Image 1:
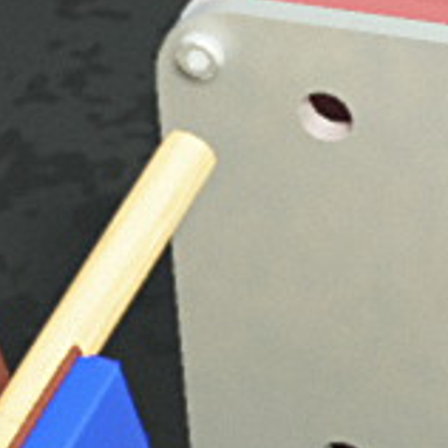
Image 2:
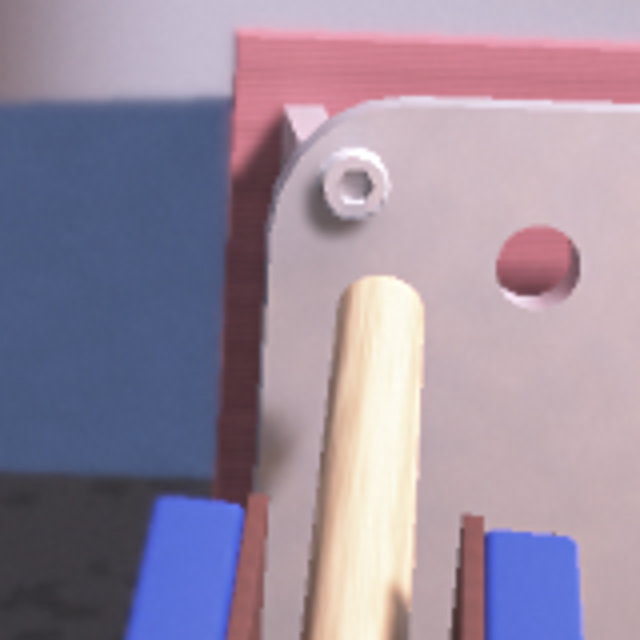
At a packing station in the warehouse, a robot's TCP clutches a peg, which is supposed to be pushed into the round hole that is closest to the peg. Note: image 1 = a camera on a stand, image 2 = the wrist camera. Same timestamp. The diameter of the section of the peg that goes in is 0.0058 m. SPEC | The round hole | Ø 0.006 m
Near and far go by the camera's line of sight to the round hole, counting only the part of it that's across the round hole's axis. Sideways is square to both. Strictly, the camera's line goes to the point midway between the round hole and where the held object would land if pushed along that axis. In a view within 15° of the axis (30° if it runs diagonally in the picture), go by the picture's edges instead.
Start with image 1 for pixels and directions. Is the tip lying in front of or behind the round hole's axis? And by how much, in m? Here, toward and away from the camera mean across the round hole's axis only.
0.0070 m behind

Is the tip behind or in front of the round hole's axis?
behind

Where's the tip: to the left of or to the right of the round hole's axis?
left

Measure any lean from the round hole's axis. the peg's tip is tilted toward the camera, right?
yes

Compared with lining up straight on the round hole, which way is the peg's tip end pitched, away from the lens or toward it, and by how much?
Toward the lens, 19°
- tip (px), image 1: [190, 151]
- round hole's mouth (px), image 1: [325, 116]
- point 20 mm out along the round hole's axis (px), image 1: [259, 224]
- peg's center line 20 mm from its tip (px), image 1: [98, 297]
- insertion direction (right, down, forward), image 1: [0.38, -0.54, 0.75]
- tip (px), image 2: [380, 313]
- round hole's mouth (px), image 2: [538, 267]
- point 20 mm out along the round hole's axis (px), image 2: [603, 356]
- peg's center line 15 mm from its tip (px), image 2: [369, 452]
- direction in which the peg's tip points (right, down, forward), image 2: [0.10, -0.39, 0.92]
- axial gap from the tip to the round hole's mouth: 0.0081 m
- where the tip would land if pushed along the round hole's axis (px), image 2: [365, 280]
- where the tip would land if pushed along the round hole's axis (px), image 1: [217, 109]

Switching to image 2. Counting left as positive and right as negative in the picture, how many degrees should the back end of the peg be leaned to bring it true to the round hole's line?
-16°

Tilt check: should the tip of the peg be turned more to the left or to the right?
left
